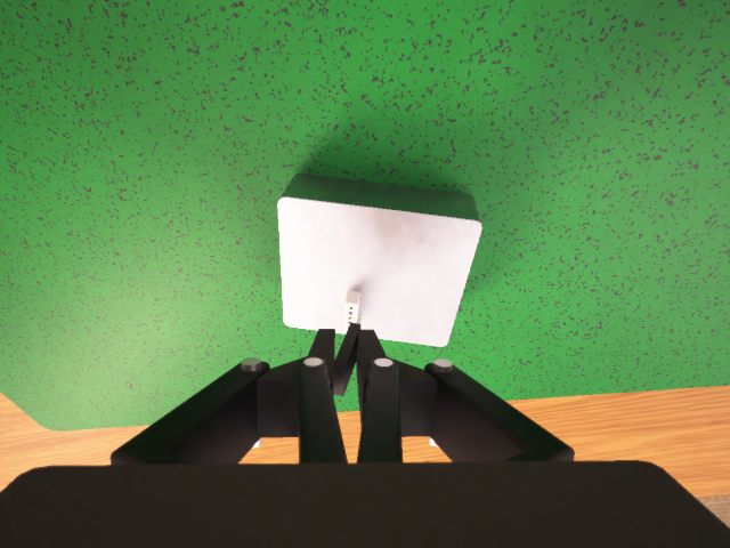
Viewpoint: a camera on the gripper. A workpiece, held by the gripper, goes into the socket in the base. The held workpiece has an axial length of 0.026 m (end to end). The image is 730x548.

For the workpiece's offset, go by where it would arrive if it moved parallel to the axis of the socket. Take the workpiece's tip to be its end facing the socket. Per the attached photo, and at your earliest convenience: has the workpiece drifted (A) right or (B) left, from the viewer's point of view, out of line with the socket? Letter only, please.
A
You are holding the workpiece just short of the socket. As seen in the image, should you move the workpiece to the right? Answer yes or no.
No
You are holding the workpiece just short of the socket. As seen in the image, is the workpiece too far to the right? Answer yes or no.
Yes
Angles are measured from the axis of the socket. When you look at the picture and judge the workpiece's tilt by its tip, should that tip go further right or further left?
The tip should go further left.
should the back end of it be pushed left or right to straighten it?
right
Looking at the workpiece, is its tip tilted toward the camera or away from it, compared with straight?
toward
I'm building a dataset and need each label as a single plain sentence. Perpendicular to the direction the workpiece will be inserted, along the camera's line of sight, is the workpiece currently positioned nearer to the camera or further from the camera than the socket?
It is positioned nearer to the camera.
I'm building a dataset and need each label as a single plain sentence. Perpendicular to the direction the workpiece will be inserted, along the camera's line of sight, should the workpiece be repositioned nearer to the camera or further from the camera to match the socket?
It should be repositioned further from the camera.
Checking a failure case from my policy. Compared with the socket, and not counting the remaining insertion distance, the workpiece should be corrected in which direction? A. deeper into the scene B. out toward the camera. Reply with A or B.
A
